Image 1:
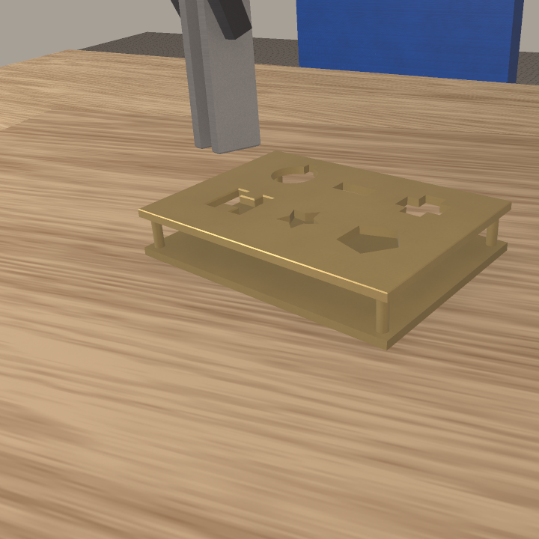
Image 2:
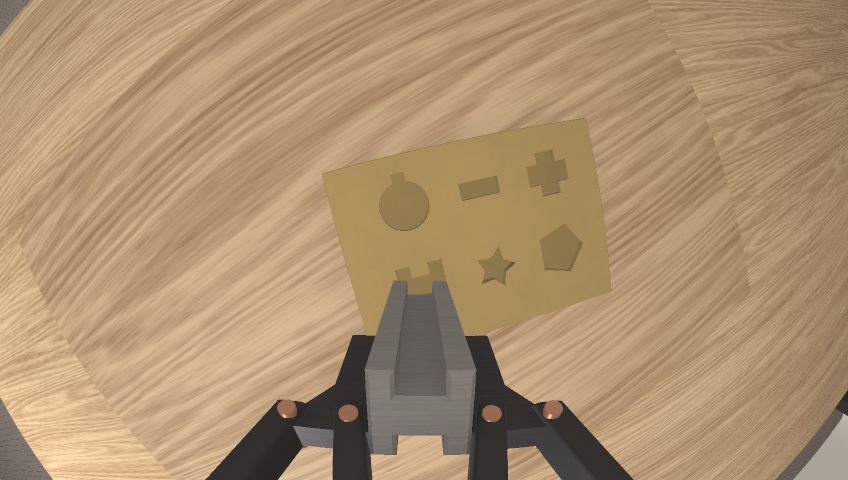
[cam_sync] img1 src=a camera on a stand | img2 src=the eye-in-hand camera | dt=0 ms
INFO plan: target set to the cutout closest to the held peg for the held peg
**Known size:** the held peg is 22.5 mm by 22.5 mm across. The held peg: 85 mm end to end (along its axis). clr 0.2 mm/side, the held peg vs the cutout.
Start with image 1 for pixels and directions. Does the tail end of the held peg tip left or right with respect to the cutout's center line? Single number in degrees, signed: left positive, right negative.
-0.2

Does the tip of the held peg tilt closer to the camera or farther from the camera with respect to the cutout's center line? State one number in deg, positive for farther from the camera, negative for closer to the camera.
-5.6

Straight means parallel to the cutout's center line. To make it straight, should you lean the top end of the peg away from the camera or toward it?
toward

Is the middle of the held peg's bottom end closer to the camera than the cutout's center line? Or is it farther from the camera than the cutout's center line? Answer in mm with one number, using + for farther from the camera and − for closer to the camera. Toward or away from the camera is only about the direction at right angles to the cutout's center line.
3

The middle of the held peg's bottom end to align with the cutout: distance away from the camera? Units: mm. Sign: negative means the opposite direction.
-3

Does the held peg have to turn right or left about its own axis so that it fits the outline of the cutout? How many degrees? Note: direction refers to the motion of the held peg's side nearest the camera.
Right, 13.9°

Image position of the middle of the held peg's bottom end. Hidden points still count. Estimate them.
[227, 146]

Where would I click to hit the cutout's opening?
[238, 200]

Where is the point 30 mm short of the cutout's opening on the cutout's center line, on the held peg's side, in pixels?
[233, 140]

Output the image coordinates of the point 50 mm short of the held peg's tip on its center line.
[217, 34]

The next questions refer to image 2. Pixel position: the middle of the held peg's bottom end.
[419, 305]

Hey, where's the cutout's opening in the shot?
[424, 286]

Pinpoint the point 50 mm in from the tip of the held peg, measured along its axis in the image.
[419, 352]

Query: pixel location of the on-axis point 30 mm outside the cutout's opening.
[430, 306]

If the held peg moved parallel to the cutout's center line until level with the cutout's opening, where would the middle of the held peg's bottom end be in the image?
[415, 288]

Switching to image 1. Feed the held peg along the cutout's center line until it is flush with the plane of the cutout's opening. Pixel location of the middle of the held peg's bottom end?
[232, 198]

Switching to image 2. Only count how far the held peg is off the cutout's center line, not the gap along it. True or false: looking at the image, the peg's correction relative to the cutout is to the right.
True

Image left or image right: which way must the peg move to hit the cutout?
Image right
